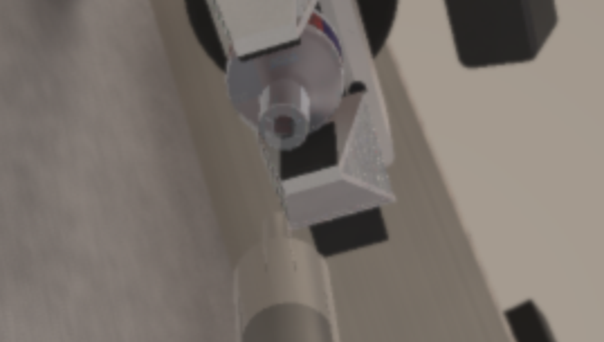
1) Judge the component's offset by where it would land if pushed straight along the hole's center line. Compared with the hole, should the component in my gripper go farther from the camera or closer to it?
It should go farther from the camera.

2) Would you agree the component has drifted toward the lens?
Yes

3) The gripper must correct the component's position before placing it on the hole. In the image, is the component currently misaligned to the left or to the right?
To the left

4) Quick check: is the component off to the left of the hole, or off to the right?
It's off to the left.

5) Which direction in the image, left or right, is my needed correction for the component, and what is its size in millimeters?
Right, 1 mm

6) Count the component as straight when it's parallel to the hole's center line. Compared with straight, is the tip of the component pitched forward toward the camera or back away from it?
The tip is pitched forward toward the camera.

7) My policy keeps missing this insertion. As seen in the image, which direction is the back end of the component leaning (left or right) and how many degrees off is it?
Right, 4 degrees

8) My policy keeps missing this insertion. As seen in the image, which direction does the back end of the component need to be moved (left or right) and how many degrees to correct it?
Left, 4 degrees
